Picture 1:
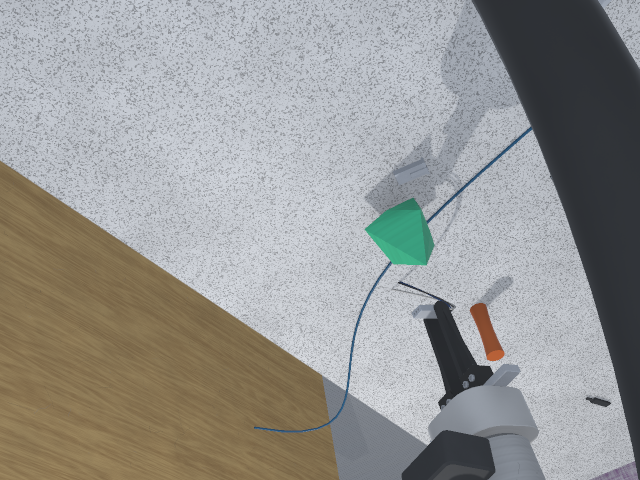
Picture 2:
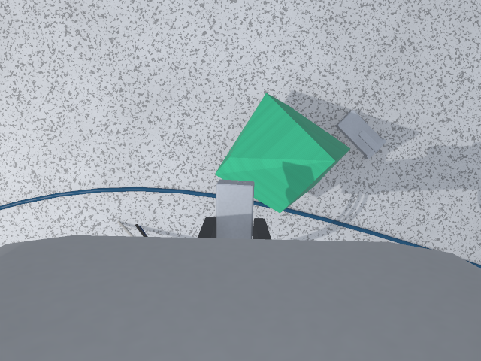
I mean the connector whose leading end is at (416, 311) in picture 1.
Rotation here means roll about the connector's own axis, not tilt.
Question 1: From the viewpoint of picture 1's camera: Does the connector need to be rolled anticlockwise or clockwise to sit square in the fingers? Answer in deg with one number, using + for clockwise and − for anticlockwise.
-6
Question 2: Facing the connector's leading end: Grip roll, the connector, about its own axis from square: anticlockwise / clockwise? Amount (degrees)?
6 degrees clockwise
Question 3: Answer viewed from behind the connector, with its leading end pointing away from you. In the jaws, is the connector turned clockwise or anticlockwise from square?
anticlockwise
